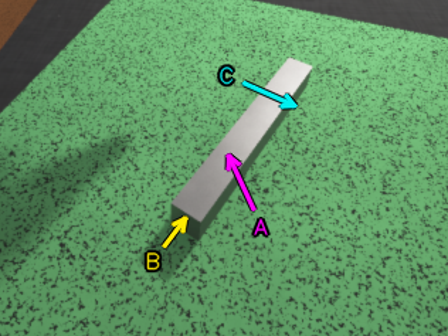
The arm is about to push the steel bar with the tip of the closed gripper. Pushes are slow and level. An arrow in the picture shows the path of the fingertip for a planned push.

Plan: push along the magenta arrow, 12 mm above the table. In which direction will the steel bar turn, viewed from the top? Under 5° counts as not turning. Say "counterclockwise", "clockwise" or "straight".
clockwise
